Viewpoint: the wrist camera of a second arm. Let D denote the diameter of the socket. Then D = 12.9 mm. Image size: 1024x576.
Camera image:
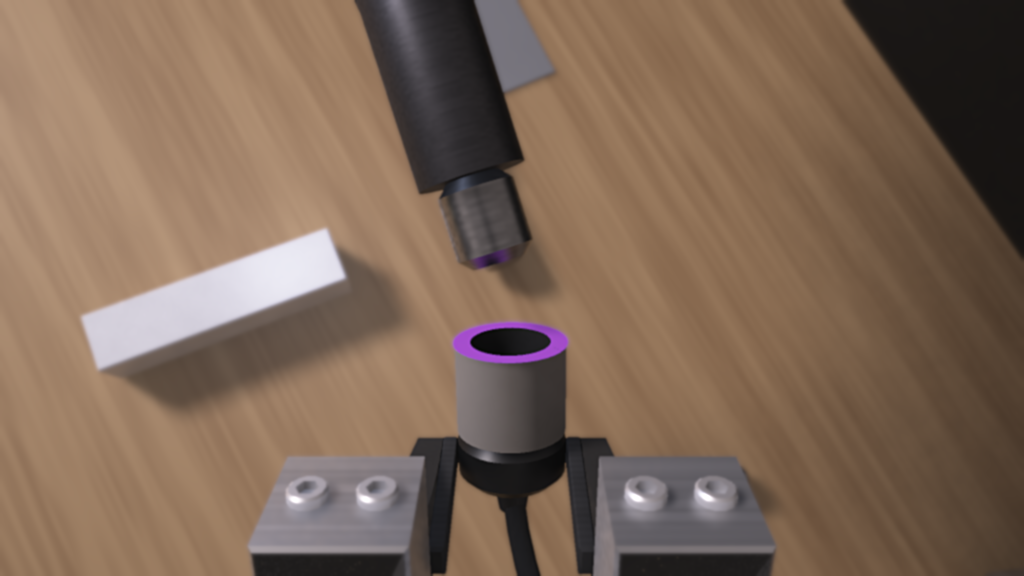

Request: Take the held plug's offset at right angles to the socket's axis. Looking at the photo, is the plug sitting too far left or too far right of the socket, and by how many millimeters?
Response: Too far left, 2 mm
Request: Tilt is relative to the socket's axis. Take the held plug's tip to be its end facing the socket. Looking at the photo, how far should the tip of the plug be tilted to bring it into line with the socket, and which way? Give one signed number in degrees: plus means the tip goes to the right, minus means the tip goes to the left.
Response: -17°
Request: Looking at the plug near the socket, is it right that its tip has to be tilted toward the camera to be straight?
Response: No
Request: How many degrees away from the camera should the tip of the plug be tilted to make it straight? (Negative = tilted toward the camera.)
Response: 13°
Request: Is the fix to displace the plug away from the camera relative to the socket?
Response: No
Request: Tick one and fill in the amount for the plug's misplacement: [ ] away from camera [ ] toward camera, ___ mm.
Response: Away from camera, 2 mm
